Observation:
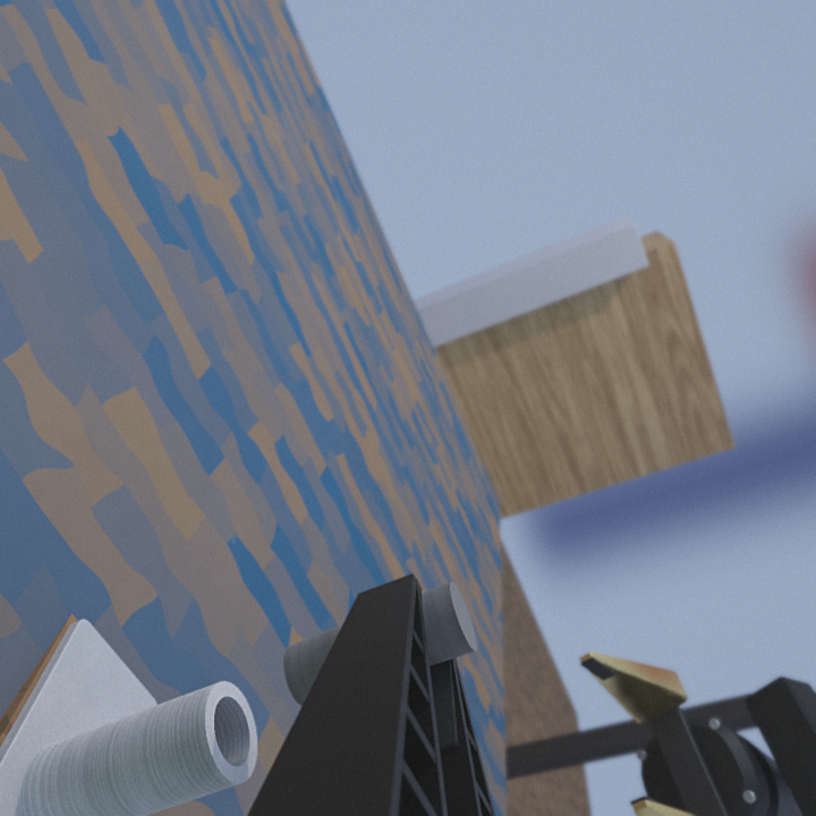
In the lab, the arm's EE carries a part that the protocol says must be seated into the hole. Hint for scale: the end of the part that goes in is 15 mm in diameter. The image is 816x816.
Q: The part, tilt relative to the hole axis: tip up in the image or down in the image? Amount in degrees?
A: 0 degrees
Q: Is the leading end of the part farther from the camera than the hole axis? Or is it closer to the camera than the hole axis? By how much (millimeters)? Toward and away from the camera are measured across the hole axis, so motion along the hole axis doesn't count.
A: 3.5 mm farther
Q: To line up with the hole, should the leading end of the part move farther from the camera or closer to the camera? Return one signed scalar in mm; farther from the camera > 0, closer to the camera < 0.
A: -3.5
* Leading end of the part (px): [298, 675]
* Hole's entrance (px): [232, 730]
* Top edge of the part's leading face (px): [290, 645]
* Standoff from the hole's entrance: 17.3 mm
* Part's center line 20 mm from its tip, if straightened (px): [375, 647]
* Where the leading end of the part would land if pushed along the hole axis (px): [233, 698]
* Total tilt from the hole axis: 0 degrees
